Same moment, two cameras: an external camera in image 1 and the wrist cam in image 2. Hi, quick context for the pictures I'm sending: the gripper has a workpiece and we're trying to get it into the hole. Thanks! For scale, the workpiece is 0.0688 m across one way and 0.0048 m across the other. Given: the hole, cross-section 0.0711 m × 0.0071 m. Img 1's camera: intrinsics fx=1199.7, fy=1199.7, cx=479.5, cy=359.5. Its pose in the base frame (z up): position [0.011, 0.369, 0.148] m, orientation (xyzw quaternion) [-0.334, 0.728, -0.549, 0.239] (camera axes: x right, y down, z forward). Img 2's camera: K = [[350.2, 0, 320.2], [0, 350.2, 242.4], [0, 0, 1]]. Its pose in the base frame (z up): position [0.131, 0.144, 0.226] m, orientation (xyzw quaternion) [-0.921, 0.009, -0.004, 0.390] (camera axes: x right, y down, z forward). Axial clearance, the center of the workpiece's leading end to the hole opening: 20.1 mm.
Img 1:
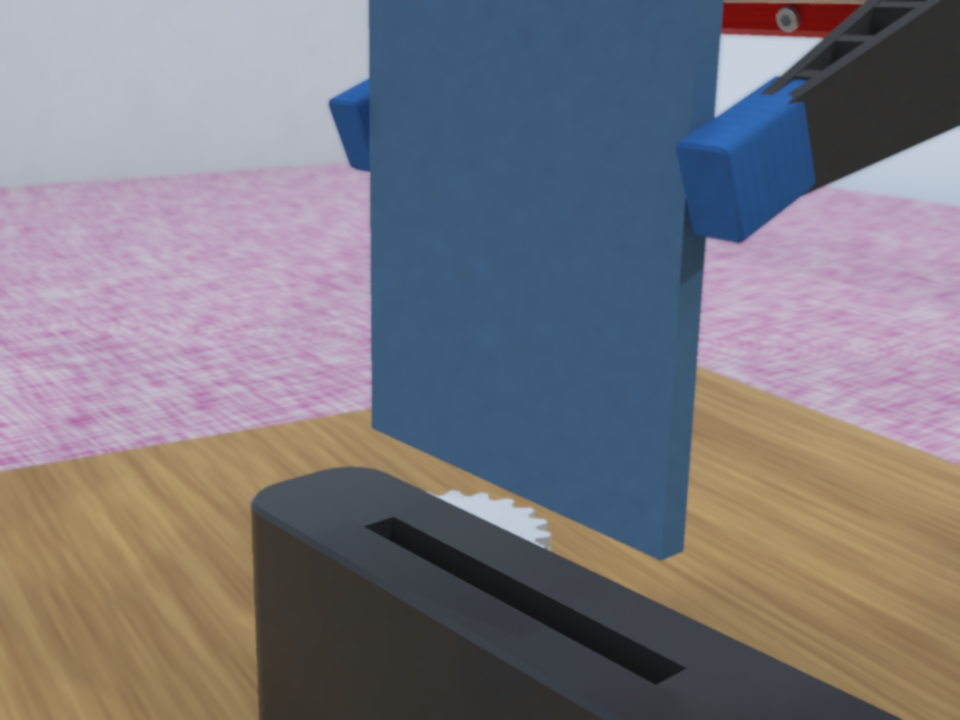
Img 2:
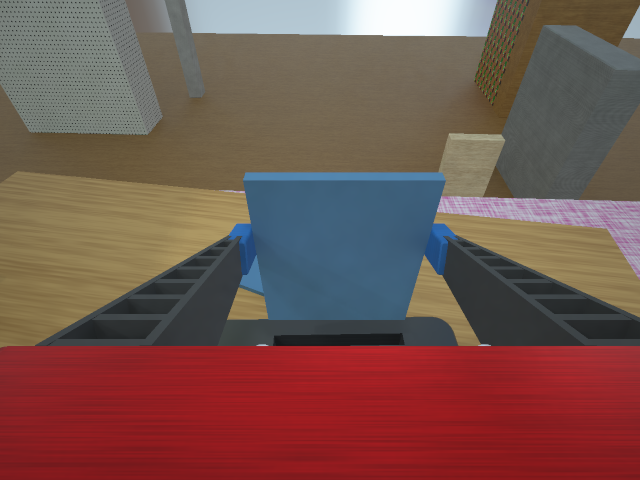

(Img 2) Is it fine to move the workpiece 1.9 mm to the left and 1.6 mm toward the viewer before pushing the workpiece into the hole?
Not yet. That move goes the wrong way. Shift the workpiece 1.9 mm to the right and 1.6 mm toward the viewer. Then push it straight in.
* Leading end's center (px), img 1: (508,483)
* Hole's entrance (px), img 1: (506,589)
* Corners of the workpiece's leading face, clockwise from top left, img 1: (371,428), (393,423), (683,552), (660,561)
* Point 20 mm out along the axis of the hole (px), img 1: (509,478)
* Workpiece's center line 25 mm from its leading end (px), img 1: (512,333)
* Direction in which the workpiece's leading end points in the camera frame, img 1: [-0.02, 0.96, 0.28]
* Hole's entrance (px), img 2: (338,340)
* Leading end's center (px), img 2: (336,316)
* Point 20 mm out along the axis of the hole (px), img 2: (340,319)
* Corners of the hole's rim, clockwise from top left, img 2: (273,335), (402,333), (404,344), (272,347)
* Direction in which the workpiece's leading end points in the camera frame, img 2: [0.00, 0.72, 0.70]
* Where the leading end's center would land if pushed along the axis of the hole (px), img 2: (335,337)
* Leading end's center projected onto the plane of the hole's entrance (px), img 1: (505,596)
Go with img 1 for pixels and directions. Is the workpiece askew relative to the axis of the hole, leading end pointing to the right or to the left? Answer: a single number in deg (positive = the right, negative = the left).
0.0
